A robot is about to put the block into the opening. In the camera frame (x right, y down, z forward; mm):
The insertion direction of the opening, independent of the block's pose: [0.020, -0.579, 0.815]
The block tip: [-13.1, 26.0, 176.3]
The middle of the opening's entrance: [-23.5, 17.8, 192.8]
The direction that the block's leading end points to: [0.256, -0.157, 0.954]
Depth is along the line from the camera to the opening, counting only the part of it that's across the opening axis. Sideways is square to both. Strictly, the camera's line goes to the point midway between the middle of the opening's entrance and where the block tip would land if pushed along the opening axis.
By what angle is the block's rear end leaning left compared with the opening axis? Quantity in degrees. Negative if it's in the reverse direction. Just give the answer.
18
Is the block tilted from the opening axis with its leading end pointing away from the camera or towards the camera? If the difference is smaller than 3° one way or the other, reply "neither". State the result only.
Away
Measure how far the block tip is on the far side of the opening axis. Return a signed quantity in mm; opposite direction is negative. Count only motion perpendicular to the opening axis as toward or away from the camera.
-5
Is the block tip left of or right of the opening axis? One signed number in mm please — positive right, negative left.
10
